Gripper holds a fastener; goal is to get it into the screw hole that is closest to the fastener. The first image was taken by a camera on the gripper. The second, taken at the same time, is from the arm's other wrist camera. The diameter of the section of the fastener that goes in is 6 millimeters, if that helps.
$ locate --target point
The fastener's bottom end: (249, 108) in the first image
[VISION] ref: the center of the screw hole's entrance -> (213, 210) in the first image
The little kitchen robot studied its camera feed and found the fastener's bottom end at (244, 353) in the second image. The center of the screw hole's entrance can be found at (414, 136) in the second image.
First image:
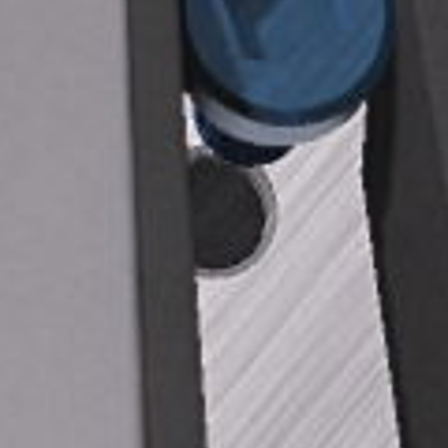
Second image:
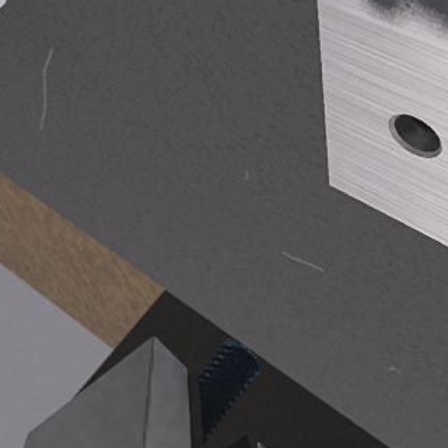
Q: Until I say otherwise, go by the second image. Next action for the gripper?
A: It's lined up and straight, so push it straight in.
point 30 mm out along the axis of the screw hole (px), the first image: (239, 142)
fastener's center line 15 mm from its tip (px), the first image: (268, 54)
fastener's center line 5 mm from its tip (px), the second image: (220, 384)
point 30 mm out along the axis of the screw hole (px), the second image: (292, 292)
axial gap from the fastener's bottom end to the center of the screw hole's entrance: 40.4 mm
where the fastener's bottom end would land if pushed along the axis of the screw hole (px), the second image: (414, 136)
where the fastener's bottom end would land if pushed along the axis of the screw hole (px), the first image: (211, 208)
